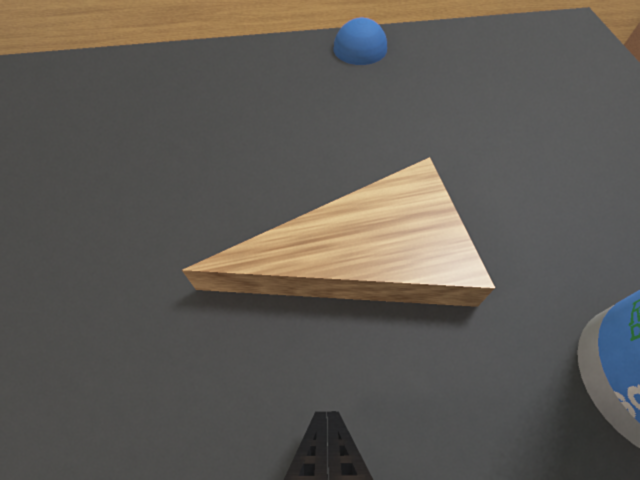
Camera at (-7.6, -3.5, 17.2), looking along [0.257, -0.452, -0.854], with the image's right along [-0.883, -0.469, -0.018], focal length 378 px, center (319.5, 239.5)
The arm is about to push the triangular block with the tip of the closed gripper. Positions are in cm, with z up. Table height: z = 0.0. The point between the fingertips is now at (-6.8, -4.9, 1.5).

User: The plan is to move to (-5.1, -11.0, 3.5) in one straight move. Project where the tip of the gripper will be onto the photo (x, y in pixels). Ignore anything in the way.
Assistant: (357, 252)

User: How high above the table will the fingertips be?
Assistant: 3.5 cm

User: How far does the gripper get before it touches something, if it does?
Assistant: All the way

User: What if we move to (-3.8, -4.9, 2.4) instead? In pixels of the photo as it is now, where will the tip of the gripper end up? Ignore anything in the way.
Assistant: (255, 377)
